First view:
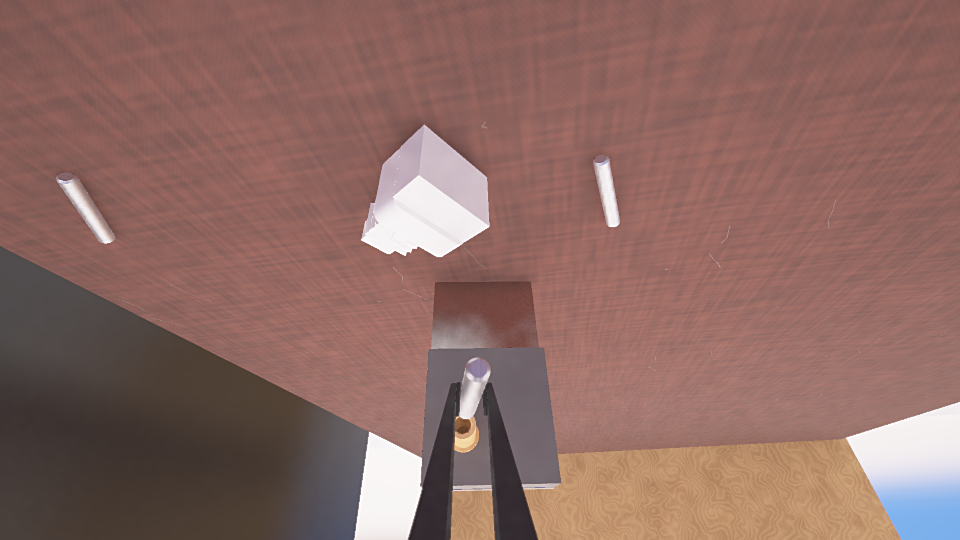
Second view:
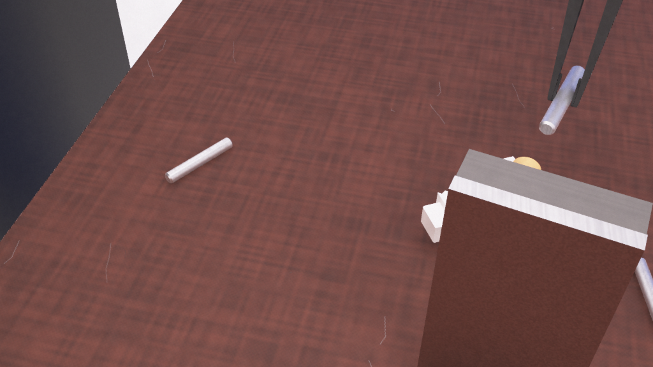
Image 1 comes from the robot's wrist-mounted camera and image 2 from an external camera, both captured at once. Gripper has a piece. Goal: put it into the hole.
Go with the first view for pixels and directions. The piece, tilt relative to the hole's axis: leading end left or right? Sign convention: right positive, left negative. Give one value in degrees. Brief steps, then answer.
Leading end at (465, 409)
50 mm back along its center line: (476, 374)
If it were straight, that would be at (463, 371)
The difference has a component of 12.7 px right
At about 2.89 px/mm, that's 12.7 / 2.89 = 4.4 mm
Its tail end leans asin(4.4 / 50) = 5° that way, so its leading end points left
Answer: -5
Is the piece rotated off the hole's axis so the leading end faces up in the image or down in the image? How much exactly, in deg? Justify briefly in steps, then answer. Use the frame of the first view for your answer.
Leading end at (465, 409)
50 mm back along its center line: (476, 374)
If it were straight, that would be at (463, 371)
The difference has a component of 2.8 px down in the image
At about 2.83 px/mm, that's 2.8 / 2.83 = 1.0 mm
Its tail end leans asin(1.0 / 50) = 1° that way, so its leading end points up in the image
Answer: 1° up
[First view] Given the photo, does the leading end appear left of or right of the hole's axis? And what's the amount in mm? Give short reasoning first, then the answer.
Leading end at (465, 409), hole at (462, 424)
Gap along the axis ≈ 32.4 mm
Pushed straight in, it lands at (466, 426)
Its miss has a component of 4.3 px right
Scale that way ≈ 1.89 px/mm
Offset = 4.3 / 1.89 = 2.3 mm
Answer: 2.3 mm right
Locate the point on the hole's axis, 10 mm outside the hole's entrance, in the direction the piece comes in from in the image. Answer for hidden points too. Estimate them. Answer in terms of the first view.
(462, 420)
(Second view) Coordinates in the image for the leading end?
(546, 129)
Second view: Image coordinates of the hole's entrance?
(526, 168)
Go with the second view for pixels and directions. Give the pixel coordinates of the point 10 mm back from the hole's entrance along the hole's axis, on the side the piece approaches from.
(531, 155)
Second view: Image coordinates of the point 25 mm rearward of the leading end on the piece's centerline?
(561, 102)
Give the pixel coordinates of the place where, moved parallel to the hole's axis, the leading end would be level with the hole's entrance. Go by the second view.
(531, 168)
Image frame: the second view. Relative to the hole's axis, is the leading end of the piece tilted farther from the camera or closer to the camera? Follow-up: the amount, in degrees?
2° farther
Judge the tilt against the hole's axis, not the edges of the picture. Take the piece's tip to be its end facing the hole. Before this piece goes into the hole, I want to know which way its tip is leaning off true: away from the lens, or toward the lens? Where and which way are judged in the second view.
Away from the lens
